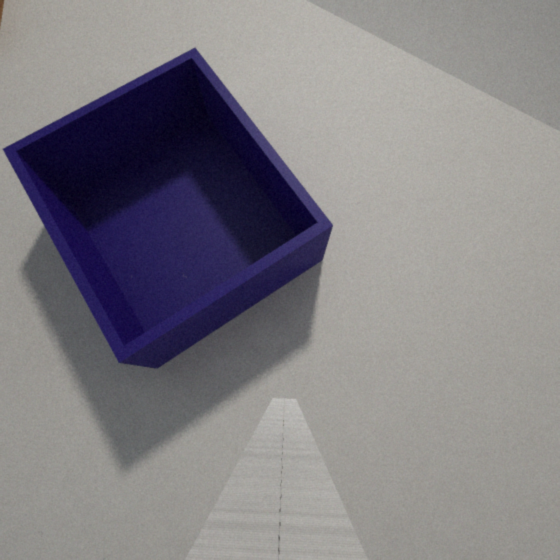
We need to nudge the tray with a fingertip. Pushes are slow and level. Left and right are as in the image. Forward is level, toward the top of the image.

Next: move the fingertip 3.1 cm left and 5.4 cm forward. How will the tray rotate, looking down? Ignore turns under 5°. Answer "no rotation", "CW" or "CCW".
no rotation

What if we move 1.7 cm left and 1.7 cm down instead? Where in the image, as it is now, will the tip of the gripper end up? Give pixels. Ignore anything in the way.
[237, 411]

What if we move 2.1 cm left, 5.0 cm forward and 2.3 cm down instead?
[234, 286]

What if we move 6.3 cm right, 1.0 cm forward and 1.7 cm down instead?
[449, 382]

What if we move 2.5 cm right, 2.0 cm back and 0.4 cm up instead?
[365, 481]

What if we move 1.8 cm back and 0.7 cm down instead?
[284, 468]
